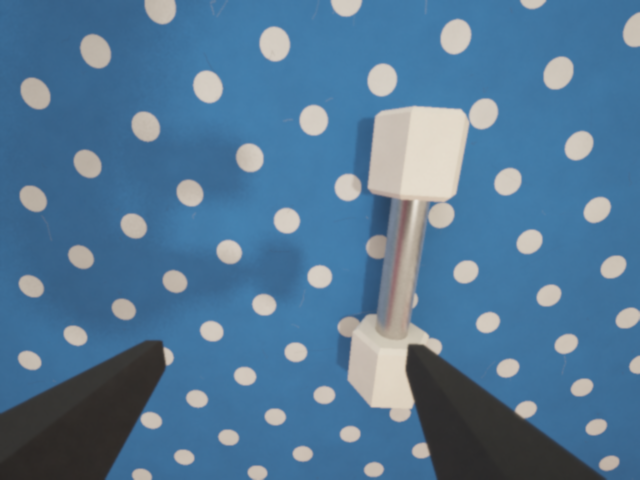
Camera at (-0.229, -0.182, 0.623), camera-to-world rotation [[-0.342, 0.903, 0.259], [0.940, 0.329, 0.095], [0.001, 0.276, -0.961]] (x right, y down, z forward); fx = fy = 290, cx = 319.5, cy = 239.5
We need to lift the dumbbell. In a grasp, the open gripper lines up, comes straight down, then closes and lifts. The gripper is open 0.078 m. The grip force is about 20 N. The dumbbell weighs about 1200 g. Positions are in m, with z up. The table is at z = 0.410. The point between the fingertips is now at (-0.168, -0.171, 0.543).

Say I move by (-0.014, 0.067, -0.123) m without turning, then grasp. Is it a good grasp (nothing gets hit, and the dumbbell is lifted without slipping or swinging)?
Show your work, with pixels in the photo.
Open fingertips: (343, 255) and (449, 257)
Their height above the table: 0.011 m
Way in: clear.
The fingers overlap it by 0.026 m from their tips.
Width at the pads: 0.024 m
Once gripped, the pads press on it head-on.
Weight: about 1200 g
Center of mass: (400, 267), 0.003 m horizontally from the middle of where it's gripped
The pads can hold that.
Answer: Yes
